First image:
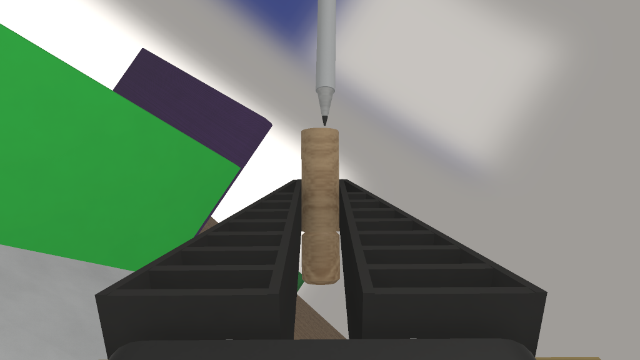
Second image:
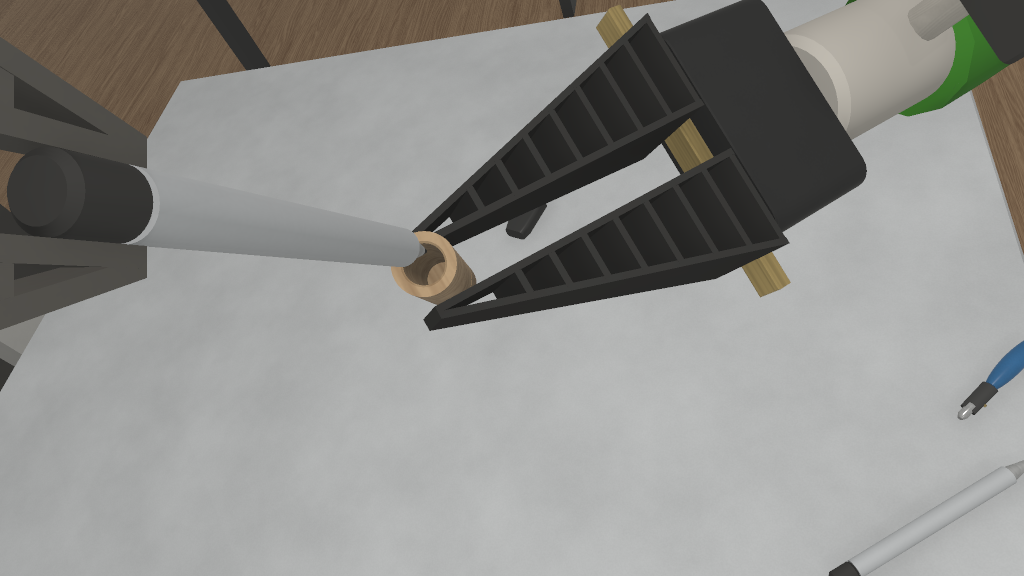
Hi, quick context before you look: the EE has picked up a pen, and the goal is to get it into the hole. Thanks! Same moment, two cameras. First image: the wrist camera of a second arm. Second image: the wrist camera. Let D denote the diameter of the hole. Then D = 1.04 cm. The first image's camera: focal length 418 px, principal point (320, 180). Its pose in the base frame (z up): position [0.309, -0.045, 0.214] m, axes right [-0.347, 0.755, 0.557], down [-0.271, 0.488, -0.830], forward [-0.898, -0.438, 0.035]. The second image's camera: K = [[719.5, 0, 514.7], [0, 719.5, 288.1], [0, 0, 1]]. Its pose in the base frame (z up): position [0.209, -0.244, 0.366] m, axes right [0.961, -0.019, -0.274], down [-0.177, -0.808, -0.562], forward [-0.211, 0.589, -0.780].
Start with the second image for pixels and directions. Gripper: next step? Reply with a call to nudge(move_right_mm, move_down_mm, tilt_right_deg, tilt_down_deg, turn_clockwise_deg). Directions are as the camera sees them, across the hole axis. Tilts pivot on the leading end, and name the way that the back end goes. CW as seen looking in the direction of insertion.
nudge(-0.7, 2.8, 10, -4, 0)
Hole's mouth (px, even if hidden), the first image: (319, 131)
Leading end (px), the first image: (324, 125)
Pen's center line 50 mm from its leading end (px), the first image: (326, 25)
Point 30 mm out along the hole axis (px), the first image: (319, 64)
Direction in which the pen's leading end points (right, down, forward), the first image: [-0.02, 0.96, -0.27]
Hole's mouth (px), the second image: (423, 264)
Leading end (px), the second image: (425, 251)
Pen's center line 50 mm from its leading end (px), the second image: (331, 236)
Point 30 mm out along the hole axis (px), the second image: (401, 247)
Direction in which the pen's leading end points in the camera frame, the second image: [0.20, 0.00, 0.98]
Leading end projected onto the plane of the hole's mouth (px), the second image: (426, 252)
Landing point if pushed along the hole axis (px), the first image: (324, 130)

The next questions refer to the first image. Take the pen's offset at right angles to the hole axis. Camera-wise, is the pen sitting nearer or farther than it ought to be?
nearer

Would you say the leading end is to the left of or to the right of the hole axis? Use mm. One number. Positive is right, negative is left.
2.1

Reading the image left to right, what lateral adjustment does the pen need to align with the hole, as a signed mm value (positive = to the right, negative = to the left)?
-2.1 mm

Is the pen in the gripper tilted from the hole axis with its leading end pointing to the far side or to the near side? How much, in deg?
Near side, 11°

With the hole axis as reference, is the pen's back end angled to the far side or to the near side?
Far side
